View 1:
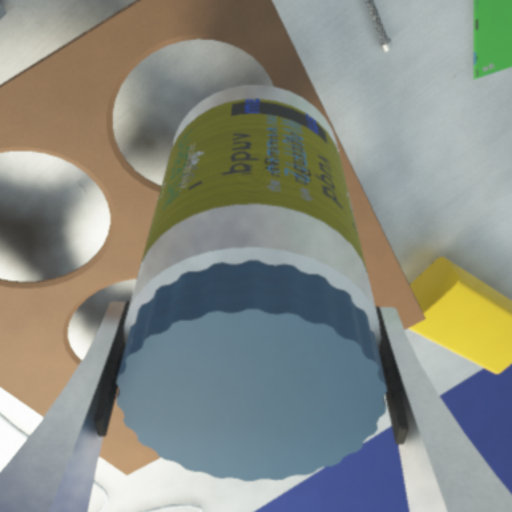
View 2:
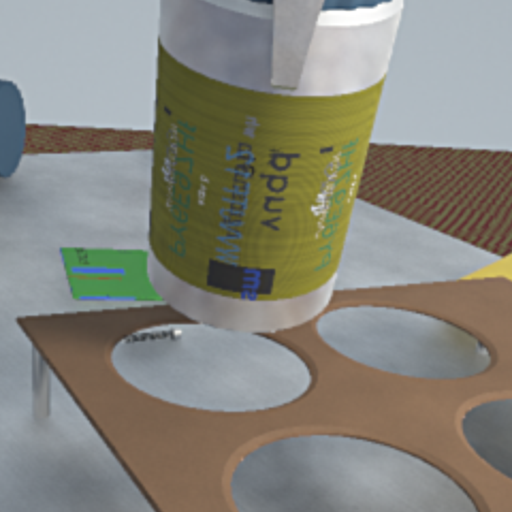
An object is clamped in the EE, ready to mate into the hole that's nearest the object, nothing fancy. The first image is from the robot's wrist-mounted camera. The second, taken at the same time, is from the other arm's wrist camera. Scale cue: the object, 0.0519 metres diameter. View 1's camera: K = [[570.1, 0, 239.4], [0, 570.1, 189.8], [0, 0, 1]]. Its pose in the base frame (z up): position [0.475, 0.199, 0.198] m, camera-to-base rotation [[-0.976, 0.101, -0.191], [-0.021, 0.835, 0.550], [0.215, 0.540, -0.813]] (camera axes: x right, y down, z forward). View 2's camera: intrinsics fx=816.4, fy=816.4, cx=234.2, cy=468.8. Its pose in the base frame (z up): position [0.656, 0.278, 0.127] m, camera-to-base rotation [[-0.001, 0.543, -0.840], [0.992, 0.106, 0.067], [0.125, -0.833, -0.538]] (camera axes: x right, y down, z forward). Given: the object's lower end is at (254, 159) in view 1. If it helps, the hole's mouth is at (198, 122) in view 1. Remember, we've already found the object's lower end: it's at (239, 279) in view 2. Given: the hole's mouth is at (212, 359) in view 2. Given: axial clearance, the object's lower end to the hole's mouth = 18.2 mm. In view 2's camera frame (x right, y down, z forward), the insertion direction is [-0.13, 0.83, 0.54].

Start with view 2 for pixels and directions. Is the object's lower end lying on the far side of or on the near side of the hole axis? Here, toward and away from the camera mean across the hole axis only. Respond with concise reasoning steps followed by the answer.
View 2: leading end at (239, 279), hole at (212, 359)
View 1: leading end at (254, 159), hole at (198, 122)
Let g be the gap along the axis, d the offset away from view 2's camera, and s the offset to the right in view 2
s ≈ 4.7 mm
In view 2 it looks 22.9 mm out along the axis: 0.91 g + 0.43 d = 22.9
In view 1 it looks 12.8 mm across the axis (right is positive): 0.95 d - 0.32 s = 12.8
Solving: g = 18.1 mm, d = 15.1 mm
=> far side
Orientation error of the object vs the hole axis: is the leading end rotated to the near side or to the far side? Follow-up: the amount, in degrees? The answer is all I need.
14° to the far side
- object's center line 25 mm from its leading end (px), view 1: (253, 204)
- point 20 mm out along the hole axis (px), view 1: (208, 151)
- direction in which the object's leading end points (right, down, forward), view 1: [0.03, -0.55, 0.84]
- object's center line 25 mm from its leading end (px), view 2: (251, 197)
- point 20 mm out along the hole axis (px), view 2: (220, 290)
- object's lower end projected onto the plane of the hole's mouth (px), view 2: (231, 339)
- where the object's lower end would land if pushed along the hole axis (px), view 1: (241, 132)
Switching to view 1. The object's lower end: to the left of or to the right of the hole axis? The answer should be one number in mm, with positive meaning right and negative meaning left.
12.1
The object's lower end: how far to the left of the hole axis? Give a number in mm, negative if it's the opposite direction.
-12.1
